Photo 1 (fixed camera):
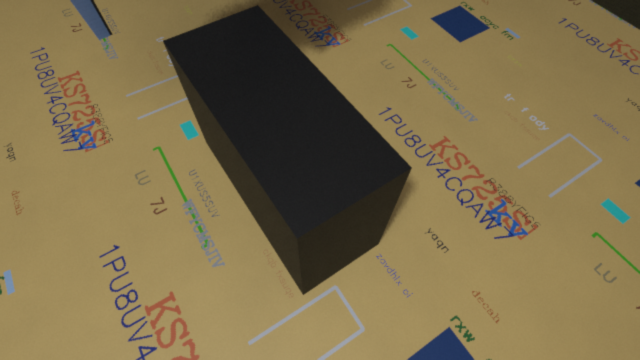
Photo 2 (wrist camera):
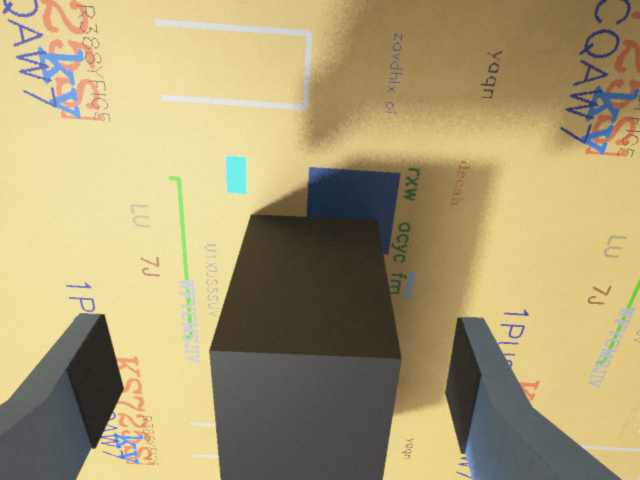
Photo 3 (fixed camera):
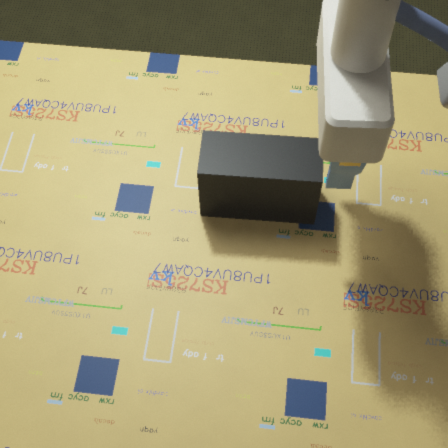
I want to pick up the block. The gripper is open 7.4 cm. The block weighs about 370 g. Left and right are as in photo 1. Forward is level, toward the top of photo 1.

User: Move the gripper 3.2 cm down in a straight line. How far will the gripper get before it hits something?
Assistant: All the way
